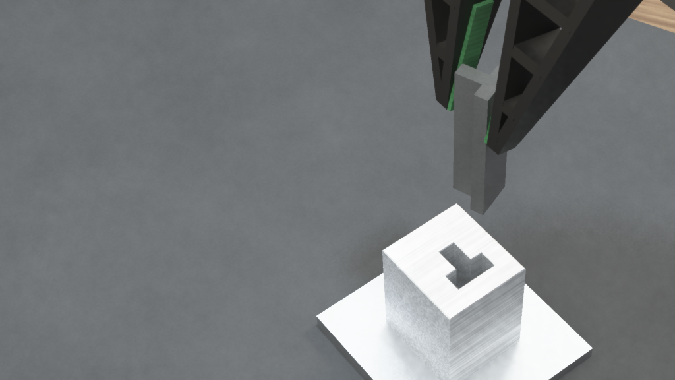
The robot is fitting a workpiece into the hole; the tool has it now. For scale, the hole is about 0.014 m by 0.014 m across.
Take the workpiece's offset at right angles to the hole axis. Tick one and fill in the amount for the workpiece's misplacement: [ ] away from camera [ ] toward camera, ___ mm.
Away from camera, 3.2 mm

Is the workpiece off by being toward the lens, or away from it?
Away from the lens, 3.2 mm.

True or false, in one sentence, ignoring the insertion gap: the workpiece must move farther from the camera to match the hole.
False, it must not move farther from the camera.

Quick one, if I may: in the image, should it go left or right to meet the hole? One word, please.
left

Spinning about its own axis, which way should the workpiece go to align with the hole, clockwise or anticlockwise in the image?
It should go clockwise.

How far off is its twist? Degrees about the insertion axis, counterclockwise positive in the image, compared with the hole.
+20
